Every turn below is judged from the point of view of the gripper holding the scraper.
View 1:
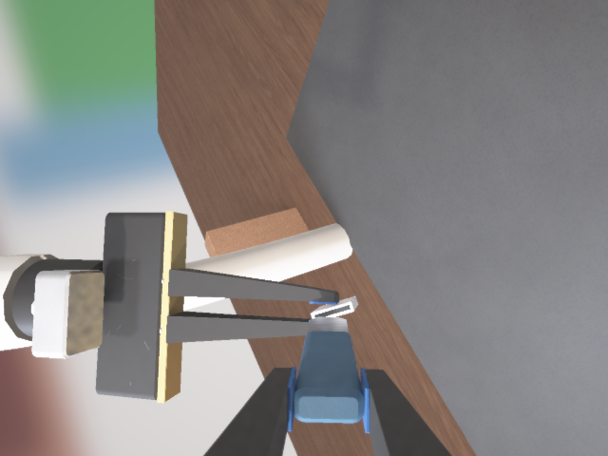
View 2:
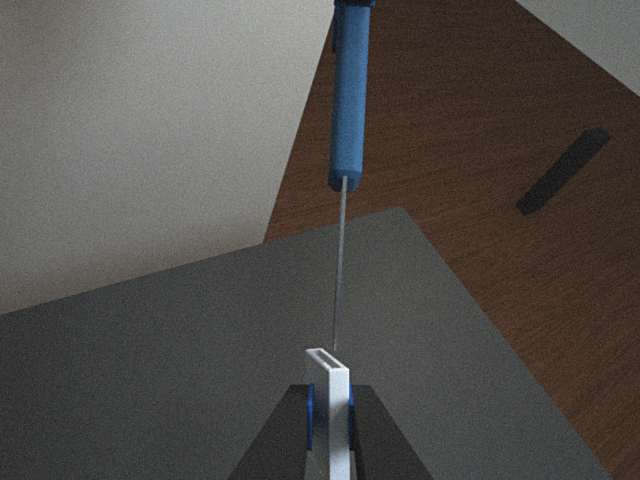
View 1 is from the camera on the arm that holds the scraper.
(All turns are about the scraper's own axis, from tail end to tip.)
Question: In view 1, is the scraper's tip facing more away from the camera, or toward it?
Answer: away
